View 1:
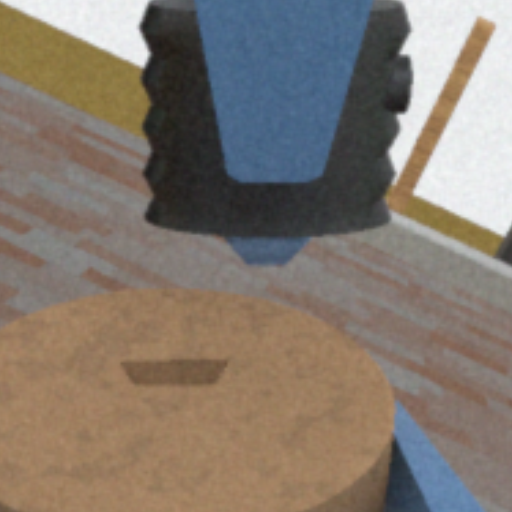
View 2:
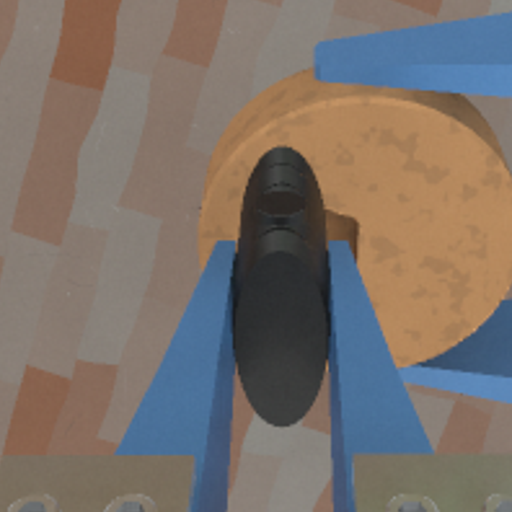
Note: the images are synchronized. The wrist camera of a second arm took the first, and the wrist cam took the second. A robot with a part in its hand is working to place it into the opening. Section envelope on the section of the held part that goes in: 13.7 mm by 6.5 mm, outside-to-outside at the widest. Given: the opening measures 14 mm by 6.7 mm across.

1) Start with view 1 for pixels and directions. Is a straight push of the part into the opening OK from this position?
Not yet. Move the part 1.17 cm to the left and 0.97 cm toward the viewer. Then slide it straight in.
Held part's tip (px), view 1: [266, 259]
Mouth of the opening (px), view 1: [174, 370]
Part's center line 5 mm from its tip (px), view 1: [267, 224]
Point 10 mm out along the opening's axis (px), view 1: [173, 301]
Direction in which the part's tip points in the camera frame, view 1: [-0.01, 0.83, 0.55]
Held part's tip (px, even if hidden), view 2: [283, 218]
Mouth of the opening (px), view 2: [338, 245]
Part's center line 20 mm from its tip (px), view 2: [282, 290]
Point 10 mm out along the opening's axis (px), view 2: [340, 277]
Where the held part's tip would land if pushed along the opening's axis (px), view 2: [284, 184]
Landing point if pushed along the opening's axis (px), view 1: [263, 335]
